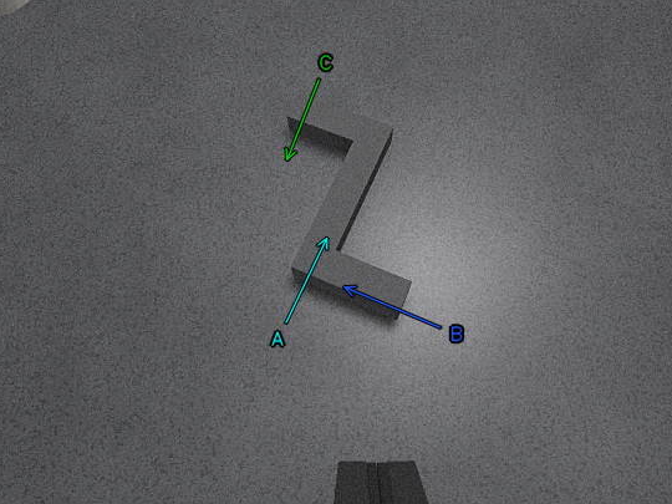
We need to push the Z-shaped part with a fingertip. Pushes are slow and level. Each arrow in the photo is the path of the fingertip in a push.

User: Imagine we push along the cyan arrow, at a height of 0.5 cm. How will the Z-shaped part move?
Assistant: It slides along with almost no turn.
